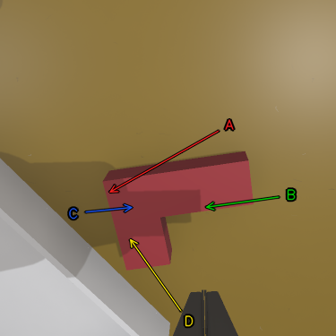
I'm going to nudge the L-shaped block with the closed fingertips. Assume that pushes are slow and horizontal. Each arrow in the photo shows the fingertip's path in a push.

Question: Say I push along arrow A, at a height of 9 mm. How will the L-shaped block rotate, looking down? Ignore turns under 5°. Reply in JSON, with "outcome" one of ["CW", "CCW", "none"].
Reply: {"outcome": "CCW"}
